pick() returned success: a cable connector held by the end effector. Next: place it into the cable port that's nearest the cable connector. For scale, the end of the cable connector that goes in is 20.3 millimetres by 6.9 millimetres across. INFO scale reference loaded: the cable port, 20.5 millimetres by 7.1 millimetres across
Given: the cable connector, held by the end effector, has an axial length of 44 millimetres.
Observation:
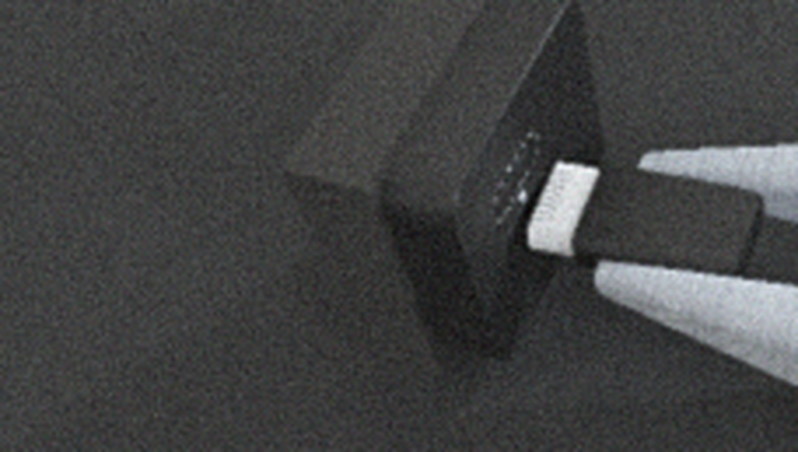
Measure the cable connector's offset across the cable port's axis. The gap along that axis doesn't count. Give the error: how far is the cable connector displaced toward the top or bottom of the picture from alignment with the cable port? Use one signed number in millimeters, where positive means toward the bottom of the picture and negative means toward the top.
-3.5 mm
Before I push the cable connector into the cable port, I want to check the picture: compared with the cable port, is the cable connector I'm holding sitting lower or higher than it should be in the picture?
higher
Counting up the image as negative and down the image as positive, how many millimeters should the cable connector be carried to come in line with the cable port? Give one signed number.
+3.5 mm
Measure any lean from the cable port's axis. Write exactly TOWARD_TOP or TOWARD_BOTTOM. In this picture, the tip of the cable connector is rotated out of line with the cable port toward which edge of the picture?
TOWARD_BOTTOM
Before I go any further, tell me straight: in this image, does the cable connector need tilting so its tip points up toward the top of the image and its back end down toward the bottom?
Yes
